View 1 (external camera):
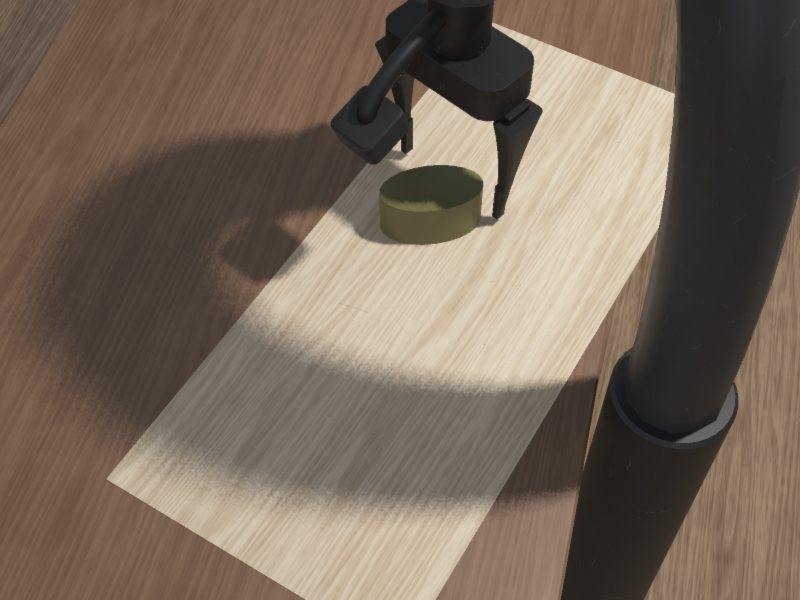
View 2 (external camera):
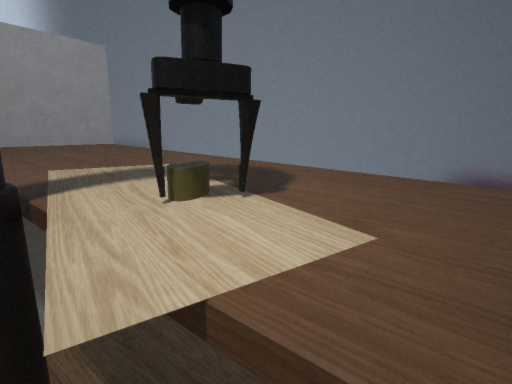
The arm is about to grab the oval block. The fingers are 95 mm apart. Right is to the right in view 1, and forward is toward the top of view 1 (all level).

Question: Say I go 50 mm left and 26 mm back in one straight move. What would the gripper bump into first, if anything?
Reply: The oval block
